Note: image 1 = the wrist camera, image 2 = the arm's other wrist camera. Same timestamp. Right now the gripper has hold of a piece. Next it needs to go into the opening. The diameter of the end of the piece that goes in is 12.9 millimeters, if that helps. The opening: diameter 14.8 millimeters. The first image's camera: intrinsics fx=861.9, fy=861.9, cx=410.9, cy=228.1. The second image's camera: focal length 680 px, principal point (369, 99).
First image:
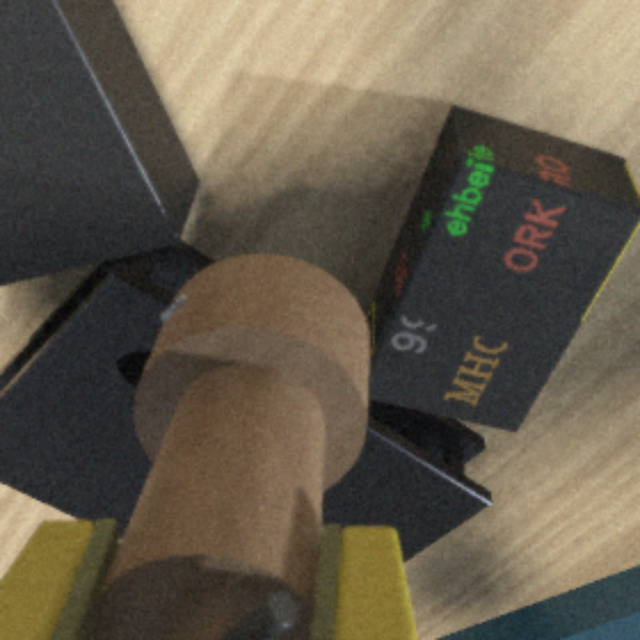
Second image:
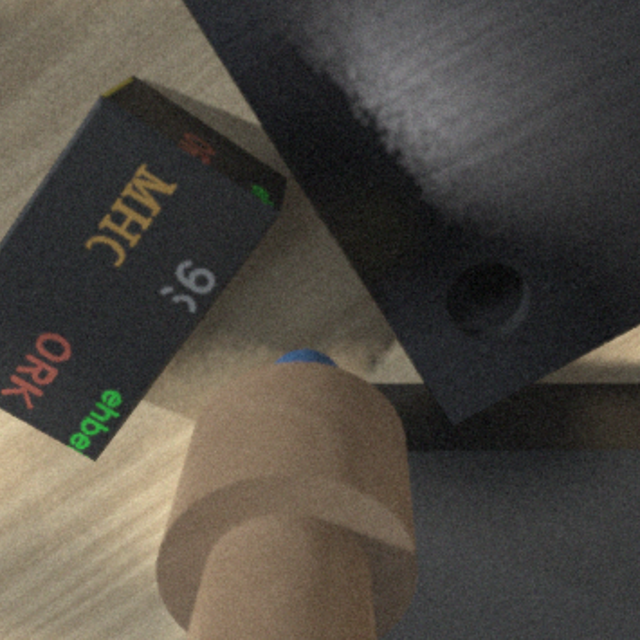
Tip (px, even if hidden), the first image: (279, 289)
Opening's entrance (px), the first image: (150, 379)
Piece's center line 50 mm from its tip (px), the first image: (234, 500)
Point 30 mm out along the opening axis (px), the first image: (109, 509)
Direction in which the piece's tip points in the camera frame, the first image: [-0.02, -0.47, 0.88]
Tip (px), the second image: (305, 378)
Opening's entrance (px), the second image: (488, 301)
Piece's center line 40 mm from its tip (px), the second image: (284, 614)
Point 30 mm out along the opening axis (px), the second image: (539, 414)
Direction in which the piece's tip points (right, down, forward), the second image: [-0.03, -0.31, 0.95]
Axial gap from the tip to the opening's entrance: 1 mm
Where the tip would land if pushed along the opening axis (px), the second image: (305, 375)
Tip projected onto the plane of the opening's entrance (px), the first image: (280, 286)
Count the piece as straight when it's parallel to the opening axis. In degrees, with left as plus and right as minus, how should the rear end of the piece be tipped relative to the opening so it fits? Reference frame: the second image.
-3°
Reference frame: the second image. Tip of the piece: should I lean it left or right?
Left.
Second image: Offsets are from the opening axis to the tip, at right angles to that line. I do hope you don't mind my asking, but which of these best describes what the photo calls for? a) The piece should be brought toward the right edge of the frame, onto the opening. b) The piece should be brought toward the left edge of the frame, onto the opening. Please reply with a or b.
a
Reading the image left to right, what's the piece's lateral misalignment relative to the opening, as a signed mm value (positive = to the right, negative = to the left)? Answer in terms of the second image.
-34 mm
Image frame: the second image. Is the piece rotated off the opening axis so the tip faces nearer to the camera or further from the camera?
Nearer
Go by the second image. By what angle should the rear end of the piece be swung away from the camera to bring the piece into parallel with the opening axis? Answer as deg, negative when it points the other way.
-6
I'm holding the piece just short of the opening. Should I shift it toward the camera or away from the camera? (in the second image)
I should shift it toward the camera.
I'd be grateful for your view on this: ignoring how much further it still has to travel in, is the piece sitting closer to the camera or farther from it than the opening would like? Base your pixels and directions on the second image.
farther
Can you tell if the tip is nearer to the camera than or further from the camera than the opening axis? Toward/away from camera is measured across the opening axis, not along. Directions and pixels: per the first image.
Nearer
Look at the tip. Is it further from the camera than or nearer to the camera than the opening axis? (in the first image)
Nearer
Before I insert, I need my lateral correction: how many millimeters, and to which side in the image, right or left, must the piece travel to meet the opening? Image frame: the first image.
19 mm, left
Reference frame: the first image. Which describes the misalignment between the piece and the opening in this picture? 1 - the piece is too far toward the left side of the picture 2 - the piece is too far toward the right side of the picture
2
